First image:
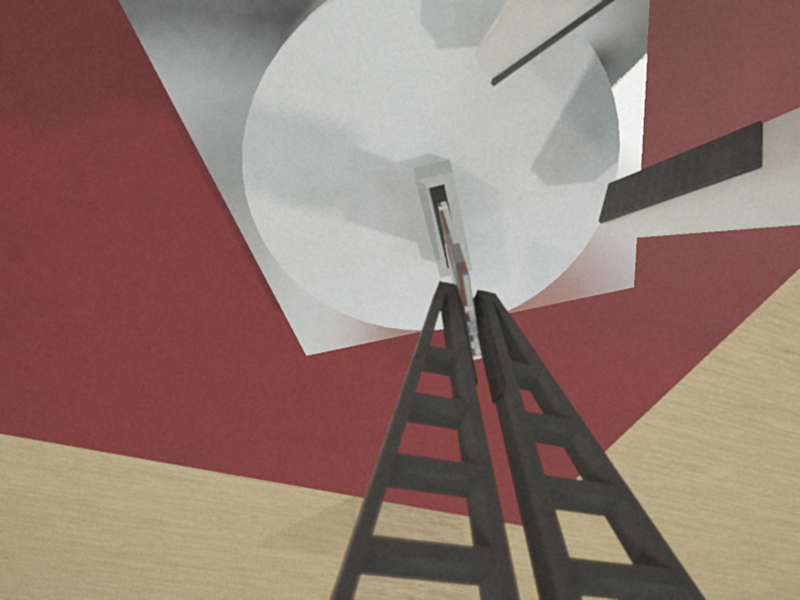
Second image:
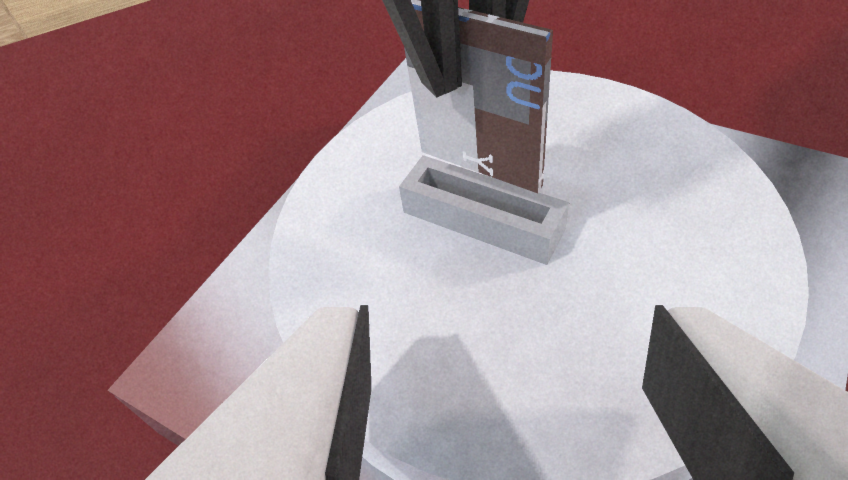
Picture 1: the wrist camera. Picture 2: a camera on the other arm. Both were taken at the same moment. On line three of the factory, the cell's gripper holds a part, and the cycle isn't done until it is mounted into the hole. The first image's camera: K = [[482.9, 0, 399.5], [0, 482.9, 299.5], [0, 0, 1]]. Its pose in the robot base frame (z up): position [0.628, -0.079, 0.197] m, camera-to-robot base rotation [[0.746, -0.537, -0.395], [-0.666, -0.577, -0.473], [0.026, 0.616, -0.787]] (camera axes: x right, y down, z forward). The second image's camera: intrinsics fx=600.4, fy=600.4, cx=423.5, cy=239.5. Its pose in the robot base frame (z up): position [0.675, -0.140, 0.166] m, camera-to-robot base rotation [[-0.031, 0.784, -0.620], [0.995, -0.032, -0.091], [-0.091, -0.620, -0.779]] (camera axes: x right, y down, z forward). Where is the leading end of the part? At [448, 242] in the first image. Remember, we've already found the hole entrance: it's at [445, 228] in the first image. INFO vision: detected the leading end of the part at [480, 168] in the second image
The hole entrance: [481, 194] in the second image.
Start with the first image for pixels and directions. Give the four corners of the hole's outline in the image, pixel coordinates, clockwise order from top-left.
[428, 187], [444, 183], [461, 265], [447, 268]

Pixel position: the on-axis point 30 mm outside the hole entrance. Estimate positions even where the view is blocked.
[459, 295]

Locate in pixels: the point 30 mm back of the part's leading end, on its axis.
[469, 314]

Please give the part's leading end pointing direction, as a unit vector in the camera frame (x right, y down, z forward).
[-0.07, -0.61, 0.79]

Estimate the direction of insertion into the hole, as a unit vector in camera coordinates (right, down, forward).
[-0.03, -0.62, 0.79]

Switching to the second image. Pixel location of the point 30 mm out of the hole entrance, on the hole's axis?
[478, 61]

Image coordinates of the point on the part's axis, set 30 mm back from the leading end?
[471, 26]

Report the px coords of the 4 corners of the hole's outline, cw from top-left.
[427, 167], [550, 207], [541, 223], [417, 181]

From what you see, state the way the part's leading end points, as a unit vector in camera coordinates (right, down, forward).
[0.12, 0.59, 0.80]

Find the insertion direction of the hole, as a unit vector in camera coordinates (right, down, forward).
[0.09, 0.62, 0.78]

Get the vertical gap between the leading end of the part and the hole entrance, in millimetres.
7 mm

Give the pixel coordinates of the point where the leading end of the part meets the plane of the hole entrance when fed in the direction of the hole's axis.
[480, 193]

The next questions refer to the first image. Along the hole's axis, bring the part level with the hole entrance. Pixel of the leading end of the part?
[446, 229]

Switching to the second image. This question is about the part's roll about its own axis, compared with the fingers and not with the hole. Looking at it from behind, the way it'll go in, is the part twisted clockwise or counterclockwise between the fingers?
counterclockwise

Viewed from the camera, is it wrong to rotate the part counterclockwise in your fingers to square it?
Yes

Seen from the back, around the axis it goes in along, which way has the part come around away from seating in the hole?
Clockwise

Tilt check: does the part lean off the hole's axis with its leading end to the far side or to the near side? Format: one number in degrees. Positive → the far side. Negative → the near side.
2

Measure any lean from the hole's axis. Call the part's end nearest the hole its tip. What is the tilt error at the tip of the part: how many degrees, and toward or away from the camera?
2° away from the camera

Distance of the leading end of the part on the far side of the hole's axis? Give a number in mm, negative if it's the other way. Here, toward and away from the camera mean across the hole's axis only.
0

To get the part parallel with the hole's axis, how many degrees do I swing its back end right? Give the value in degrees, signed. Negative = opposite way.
1
